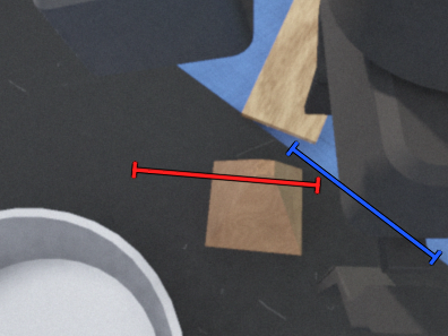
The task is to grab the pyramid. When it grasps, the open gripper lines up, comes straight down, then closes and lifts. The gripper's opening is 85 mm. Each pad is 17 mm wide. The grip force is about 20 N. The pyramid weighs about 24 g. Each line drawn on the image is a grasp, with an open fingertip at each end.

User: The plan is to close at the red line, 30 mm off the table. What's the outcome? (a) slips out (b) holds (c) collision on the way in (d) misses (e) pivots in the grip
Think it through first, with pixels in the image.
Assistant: Open fingertips: [134, 169] and [317, 185]
Way in: clear.
The fingers overlap it by 14 mm from their tips.
Width at the pads: 20 mm
Once gripped, the pads press on it about 25° from head-on.
Weight: about 24 g
Center of mass: [258, 196], 0 mm horizontally from the middle of where it's gripped
The pads can hold that.
Answer: b
